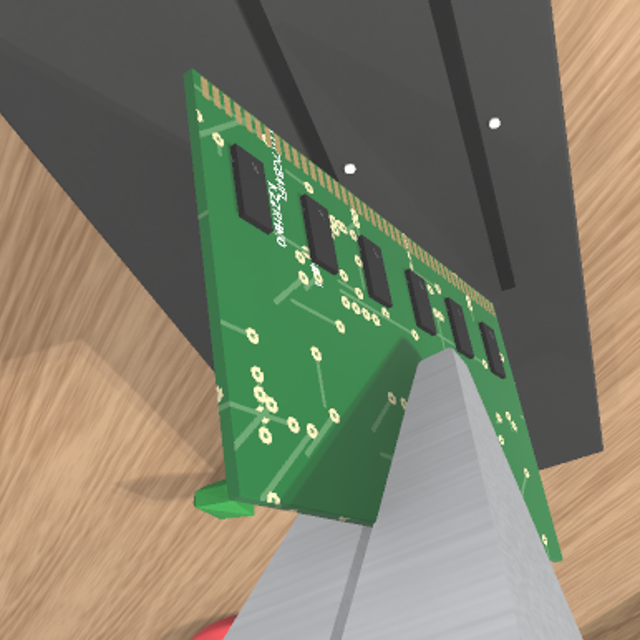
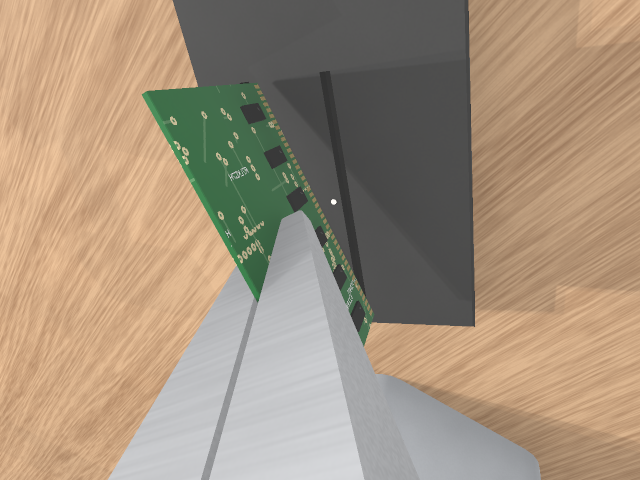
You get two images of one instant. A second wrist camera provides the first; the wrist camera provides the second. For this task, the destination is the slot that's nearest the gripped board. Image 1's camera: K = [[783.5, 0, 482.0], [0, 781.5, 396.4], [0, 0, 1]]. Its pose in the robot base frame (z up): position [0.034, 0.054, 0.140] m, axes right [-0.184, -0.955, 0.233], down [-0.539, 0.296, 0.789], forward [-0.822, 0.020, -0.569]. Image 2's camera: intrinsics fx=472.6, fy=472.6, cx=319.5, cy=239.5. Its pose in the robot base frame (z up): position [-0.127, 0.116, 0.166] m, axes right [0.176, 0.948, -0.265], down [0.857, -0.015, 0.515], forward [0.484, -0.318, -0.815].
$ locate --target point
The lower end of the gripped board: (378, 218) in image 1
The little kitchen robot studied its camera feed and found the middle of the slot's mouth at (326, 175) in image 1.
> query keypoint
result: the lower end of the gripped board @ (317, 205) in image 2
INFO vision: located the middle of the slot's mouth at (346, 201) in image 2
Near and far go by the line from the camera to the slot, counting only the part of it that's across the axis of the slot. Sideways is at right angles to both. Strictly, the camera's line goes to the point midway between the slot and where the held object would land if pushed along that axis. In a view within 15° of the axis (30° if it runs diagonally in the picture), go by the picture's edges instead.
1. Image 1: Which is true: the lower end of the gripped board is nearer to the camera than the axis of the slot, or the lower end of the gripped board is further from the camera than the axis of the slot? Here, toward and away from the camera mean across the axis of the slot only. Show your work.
Image 1: leading end at (378, 218), slot at (326, 175)
Image 2: leading end at (317, 205), slot at (346, 201)
Let g be the gap along the axis, d the offset away from image 1's camera, and s the offset to the right in image 1
s ≈ 7.6 mm
In image 1 it looks 8.5 mm out along the axis: 0.61 g + 0.79 d - 0.03 s = 8.5
In image 2 it looks 5.6 mm out along the axis: 0.5 g - 0.8 d + 0.34 s = 5.6
Solving: g = 10.6 mm, d = 2.9 mm
=> further
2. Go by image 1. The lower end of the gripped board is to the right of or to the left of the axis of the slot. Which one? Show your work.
Leading end at (378, 218), slot at (326, 175)
Gap along the axis ≈ 10.7 mm
Pushed straight in, it lands at (369, 180)
Its miss has a component of 41.3 px to the right
Scale that way ≈ 5.45 px/mm
Offset = 41.3 / 5.45 = 7.6 mm
=> right
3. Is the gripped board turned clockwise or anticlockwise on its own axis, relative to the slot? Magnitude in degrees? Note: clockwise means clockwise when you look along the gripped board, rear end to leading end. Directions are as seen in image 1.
anticlockwise, 20°
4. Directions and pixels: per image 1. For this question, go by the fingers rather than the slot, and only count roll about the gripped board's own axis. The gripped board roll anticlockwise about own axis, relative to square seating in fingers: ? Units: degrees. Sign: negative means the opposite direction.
-1
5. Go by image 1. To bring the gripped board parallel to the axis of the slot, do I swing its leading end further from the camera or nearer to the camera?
further
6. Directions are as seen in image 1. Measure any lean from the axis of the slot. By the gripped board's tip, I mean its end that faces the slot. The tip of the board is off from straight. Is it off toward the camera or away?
toward
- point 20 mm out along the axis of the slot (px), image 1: (340, 250)
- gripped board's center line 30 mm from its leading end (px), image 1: (410, 364)
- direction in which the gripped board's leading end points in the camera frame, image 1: [-0.23, -0.89, 0.39]
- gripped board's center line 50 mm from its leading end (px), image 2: (262, 260)
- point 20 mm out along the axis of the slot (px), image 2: (332, 229)
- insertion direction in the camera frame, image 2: [0.27, -0.51, 0.82]
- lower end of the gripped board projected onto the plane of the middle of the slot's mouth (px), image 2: (325, 191)
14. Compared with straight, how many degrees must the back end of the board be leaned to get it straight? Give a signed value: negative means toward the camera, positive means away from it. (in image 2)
+11°
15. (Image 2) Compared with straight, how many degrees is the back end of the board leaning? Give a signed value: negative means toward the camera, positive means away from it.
-11°
